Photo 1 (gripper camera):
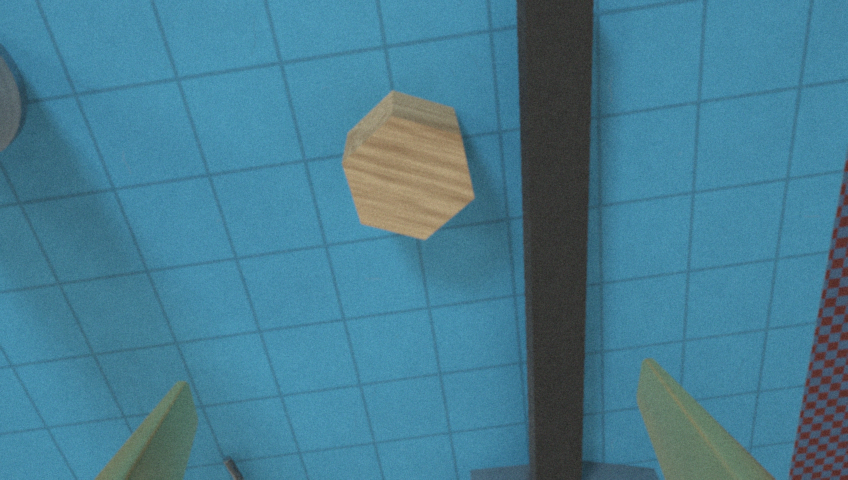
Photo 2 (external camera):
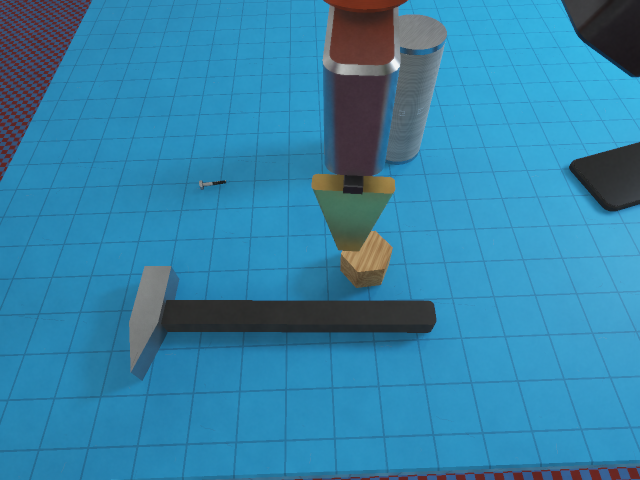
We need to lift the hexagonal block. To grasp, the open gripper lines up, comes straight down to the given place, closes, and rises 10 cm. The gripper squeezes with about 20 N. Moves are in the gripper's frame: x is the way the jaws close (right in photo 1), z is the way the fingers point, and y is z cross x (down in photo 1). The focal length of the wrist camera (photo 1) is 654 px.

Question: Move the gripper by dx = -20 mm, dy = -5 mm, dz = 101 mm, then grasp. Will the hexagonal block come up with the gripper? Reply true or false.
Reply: true

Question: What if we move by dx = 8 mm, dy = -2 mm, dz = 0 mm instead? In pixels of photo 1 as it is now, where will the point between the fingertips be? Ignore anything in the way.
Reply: (451, 381)

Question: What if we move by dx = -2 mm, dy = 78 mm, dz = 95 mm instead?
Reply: (413, 378)

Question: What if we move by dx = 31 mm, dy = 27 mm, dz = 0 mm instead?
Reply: (546, 466)

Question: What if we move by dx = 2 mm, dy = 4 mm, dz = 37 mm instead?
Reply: (421, 311)

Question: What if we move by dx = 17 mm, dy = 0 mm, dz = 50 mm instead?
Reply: (468, 272)

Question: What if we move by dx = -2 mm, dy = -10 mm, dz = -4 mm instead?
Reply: (407, 367)
